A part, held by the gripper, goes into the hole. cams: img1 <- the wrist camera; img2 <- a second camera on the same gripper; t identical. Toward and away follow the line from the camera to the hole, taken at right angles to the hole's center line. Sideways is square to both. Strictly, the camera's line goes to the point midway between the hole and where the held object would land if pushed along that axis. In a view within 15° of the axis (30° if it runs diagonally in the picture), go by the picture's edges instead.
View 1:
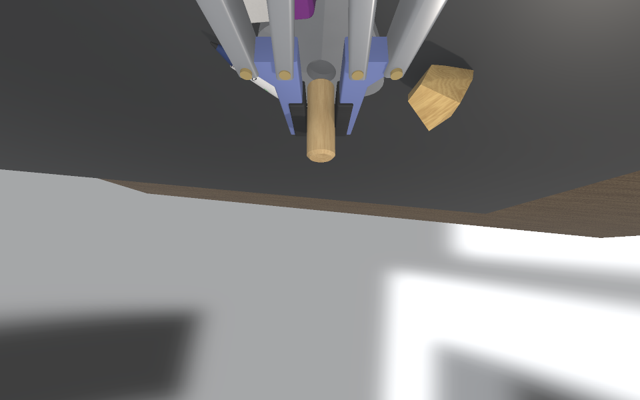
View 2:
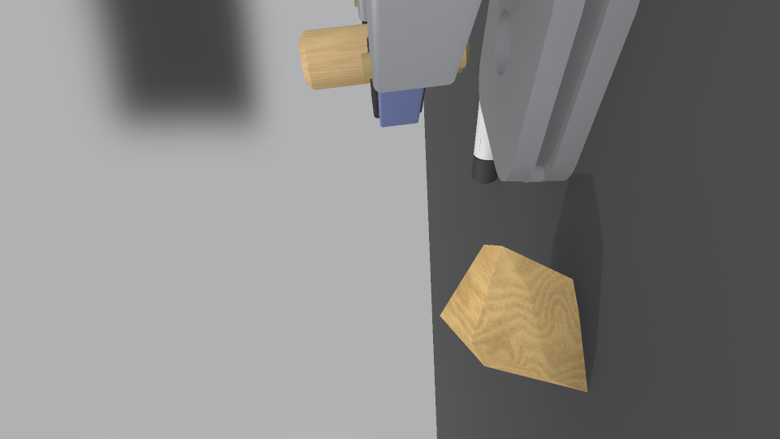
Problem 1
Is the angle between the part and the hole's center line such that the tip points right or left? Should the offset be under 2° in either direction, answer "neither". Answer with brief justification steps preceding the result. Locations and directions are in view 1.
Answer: Tip at (320,85)
30 mm back along its center line: (320,131)
If it were straight, that would be at (314,131)
The difference has a component of 6.2 px right
At about 1.76 px/mm, that's 6.2 / 1.76 = 3.5 mm
Its tail end leans asin(3.5 / 30) = 7° that way, so its tip points left
=> Left
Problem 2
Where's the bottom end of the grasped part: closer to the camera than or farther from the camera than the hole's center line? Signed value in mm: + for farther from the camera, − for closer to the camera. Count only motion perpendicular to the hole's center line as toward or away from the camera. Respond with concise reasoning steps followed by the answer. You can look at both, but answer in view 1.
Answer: View 1: tip at (320,85), hole at (321,71)
View 2: tip at (464,42), hole at (502,43)
Let g be the gap along the axis, d the offset away from view 1's camera, and s the offset to the right in view 1
s ≈ 0.9 mm
In view 1 it looks 7.3 mm out along the axis: 0.75 g + 0.66 d = 7.3
In view 2 it looks 10.6 mm out along the axis: 0.97 g + 0.21 d - 0.11 s = 10.6
Solving: g = 11.5 mm, d = -2.0 mm
=> -2.0
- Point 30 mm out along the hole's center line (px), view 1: (315,115)
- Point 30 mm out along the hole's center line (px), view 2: (399,43)
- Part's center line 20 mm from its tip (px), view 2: (394,50)
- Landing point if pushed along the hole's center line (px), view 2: (504,42)
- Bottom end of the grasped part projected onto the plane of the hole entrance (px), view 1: (323,69)
